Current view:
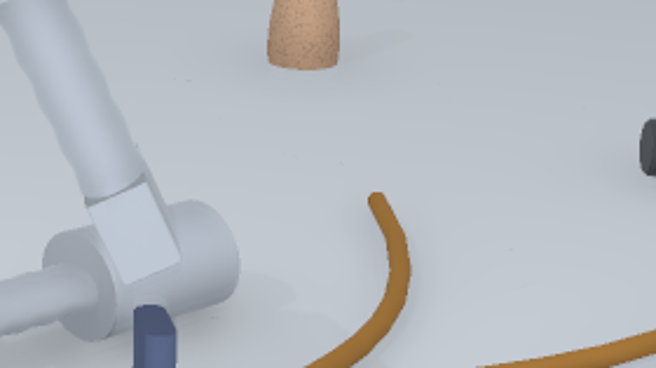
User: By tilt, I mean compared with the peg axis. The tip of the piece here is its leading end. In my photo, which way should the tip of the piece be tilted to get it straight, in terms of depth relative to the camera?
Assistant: Toward the camera
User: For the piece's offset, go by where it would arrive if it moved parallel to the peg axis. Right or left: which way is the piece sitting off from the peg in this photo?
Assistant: left
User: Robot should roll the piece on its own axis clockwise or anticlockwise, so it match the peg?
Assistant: anticlockwise
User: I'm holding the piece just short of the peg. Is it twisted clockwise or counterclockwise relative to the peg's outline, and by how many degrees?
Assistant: Clockwise, 7 degrees.
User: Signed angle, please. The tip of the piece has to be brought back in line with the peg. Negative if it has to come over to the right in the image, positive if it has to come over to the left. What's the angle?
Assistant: 24°
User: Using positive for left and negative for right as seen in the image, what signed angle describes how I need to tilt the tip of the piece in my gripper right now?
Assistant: 24°
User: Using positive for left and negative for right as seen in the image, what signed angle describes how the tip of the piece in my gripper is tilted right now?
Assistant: -24°
